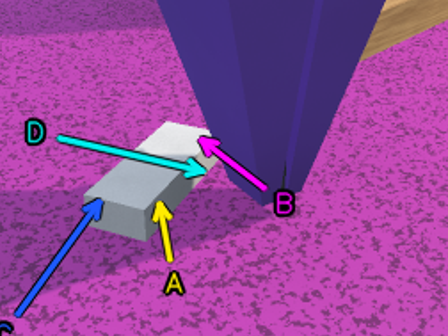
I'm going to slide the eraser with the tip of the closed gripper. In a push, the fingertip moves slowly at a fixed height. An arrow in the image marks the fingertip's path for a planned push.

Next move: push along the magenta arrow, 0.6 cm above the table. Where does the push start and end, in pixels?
From (264, 188) to (201, 139)

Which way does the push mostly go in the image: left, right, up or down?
left

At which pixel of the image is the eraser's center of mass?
(157, 175)

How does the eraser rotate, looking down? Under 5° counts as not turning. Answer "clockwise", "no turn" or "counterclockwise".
counterclockwise
